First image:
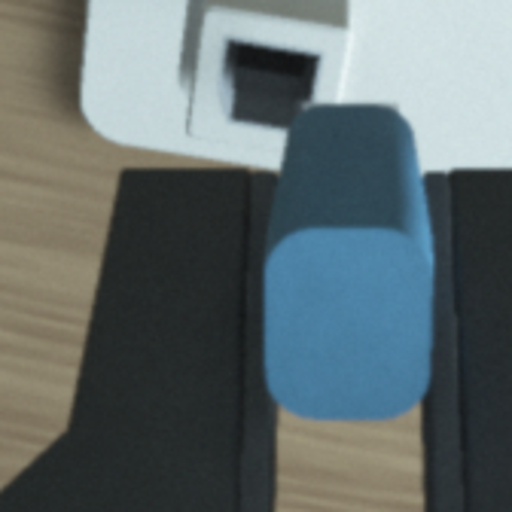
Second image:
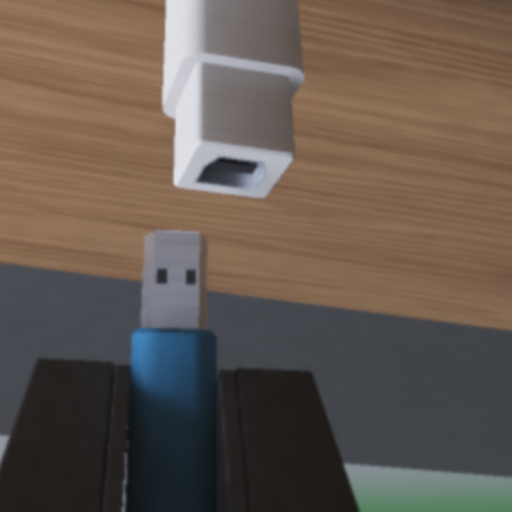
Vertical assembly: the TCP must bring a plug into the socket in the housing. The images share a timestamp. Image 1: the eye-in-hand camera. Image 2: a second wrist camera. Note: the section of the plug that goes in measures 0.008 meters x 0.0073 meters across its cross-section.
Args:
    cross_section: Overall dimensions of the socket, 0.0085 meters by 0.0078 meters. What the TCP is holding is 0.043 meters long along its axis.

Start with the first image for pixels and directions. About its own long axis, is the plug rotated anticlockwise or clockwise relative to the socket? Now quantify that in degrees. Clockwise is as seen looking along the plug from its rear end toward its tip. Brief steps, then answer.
Across its tip, its midline runs from [304, 143] to [397, 143]
Matched to the socket, that would run from [304, 135] to [396, 151]
So it's rolled about 10° anticlockwise
Final answer: 10 deg anticlockwise
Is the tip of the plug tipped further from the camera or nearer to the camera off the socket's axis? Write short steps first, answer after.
If it were straight, the plug would be seen about 25° from end-on
It's seen about 14° from end-on
Its rear end leans 25 - 14 = 11° nearer to the camera, so its tip points further from the camera
Final answer: Further
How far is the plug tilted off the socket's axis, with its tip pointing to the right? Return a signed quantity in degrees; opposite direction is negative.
1
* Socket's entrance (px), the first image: [267, 86]
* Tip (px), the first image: [350, 143]
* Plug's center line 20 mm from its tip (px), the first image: [349, 211]
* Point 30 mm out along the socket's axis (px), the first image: [247, 243]
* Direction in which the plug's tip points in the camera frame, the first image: [0.01, -0.36, 0.93]
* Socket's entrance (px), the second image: [232, 173]
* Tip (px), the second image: [175, 237]
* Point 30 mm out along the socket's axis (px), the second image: [237, 401]
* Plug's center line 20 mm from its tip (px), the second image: [171, 404]
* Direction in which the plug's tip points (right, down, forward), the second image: [0.03, -0.92, 0.39]
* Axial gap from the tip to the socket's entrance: 10.3 mm
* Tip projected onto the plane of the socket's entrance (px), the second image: [177, 166]
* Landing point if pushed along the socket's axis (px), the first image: [350, 96]
